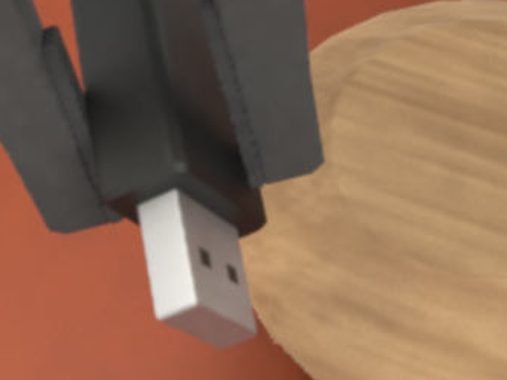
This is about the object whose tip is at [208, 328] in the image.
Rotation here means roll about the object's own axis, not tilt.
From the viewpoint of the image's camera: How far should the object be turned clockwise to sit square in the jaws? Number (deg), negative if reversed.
19
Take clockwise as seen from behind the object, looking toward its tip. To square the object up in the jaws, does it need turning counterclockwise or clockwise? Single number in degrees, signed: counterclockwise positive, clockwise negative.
19
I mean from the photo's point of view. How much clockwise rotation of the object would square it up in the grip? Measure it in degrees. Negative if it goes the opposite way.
19
